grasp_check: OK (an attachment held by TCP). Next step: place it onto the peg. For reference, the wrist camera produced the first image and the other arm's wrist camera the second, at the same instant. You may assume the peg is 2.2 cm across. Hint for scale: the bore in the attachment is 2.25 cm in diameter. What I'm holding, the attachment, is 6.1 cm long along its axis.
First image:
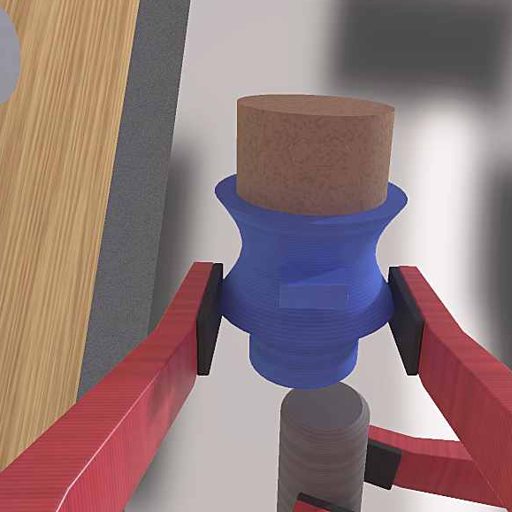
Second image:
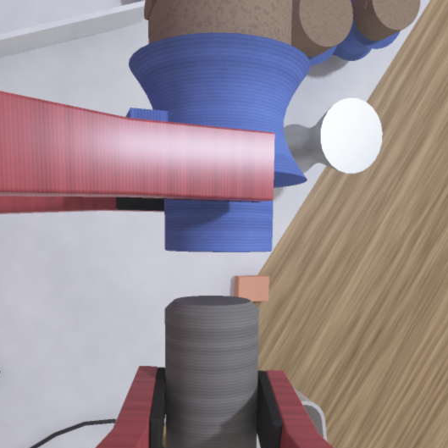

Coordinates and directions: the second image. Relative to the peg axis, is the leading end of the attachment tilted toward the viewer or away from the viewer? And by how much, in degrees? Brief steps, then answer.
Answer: Leading end at (218, 250)
50 mm back along its center line: (220, 33)
If it were straight, that would be at (220, 33)
The difference has a component of 0.0 px away from the viewer
At about 1.83 px/mm, that's 0.0 / 1.83 = 0.0 mm
Its back end leans asin(0.0 / 50) = 0° that way
=> 0°
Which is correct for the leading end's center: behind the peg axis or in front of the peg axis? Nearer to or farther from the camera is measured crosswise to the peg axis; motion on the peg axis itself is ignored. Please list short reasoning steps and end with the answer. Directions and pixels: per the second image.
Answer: The second image: leading end at (218, 250), peg at (212, 300)
The first image: leading end at (303, 354), peg at (325, 402)
Let g be the gap along the axis, d the offset away from the second image's camera, and s the offset to the right in the second image
s ≈ 1.5 mm
In the second image it looks 12.1 mm out along the axis: 0.99 g + 0.13 d = 12.1
In the first image it looks -6.3 mm across the axis (right is positive): -0.98 d + 0.18 s = -6.3
Solving: g = 11.3 mm, d = 6.7 mm
=> behind
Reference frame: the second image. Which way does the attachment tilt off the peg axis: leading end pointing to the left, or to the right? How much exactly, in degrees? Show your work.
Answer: Leading end at (218, 250)
50 mm back along its center line: (220, 33)
If it were straight, that would be at (220, 33)
The difference has a component of 0.0 px to the left
At about 4.32 px/mm, that's 0.0 / 4.32 = 0.0 mm
Its back end leans asin(0.0 / 50) = 0° that way
=> 0°
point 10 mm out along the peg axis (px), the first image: (328, 367)
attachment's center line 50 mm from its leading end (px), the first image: (313, 153)
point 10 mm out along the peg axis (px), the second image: (212, 257)
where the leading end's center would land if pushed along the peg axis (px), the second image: (218, 296)
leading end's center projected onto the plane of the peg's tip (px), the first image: (301, 393)
